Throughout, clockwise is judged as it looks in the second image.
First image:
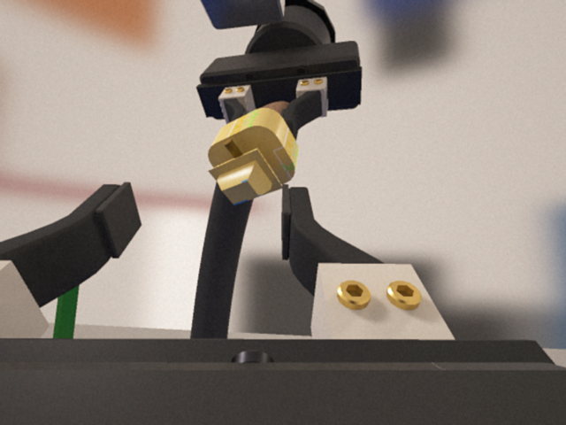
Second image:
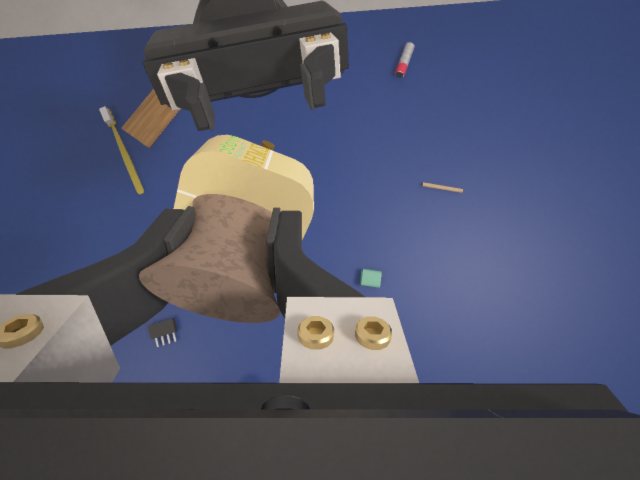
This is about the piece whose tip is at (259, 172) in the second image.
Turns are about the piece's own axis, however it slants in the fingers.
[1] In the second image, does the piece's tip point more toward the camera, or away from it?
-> away
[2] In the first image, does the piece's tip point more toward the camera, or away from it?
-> toward
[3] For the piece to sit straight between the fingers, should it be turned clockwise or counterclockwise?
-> counterclockwise
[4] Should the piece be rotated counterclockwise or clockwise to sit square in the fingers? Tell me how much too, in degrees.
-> counterclockwise, 21°
